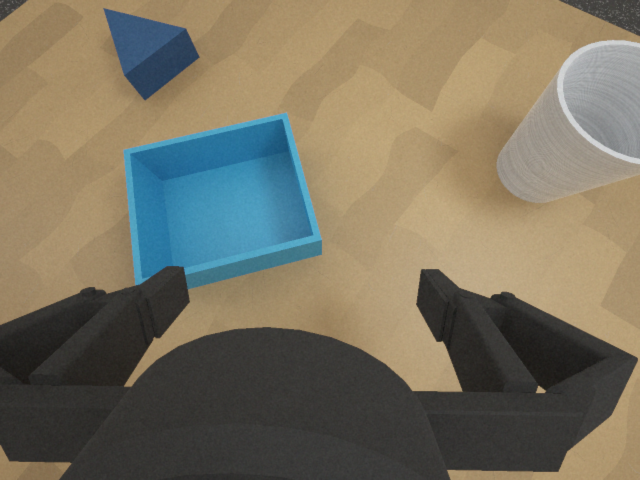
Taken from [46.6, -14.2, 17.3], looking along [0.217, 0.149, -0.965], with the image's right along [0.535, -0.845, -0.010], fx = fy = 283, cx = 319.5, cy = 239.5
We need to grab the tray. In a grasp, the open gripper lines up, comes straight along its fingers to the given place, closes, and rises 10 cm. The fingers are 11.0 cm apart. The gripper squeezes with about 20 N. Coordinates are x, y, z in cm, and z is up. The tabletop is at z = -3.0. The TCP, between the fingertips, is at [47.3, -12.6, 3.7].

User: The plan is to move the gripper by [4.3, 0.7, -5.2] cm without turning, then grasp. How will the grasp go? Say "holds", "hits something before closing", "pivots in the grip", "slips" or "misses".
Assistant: hits something before closing
